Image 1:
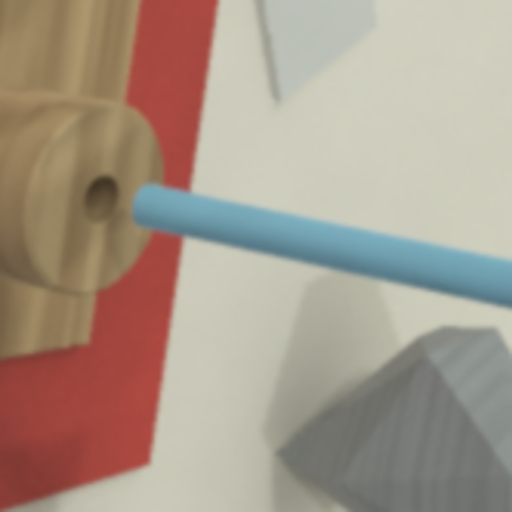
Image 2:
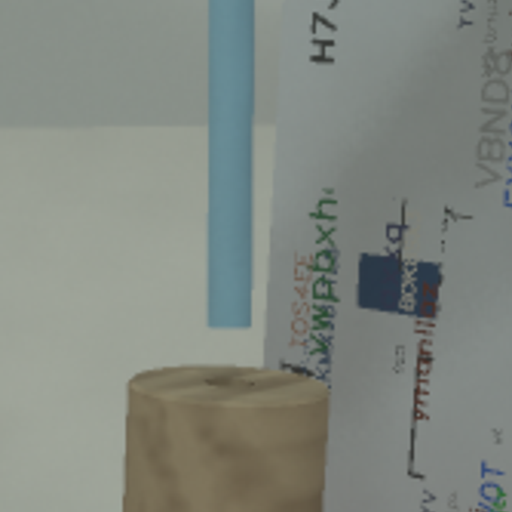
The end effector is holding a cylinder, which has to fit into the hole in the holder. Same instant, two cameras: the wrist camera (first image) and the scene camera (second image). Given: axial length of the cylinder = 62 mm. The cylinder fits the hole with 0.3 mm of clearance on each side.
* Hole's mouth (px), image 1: (101, 198)
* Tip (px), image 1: (145, 205)
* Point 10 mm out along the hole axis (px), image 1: (186, 216)
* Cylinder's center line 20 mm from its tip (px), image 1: (333, 246)
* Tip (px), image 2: (229, 326)
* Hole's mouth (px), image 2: (229, 382)
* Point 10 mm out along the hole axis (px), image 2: (234, 272)
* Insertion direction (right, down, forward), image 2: [-0.04, 0.95, 0.31]
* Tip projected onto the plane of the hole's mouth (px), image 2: (226, 383)
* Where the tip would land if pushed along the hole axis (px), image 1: (102, 196)
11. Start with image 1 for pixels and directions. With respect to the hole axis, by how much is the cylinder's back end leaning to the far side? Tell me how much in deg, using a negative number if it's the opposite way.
4
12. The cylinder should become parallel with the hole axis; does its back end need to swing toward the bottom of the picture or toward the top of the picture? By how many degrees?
0°
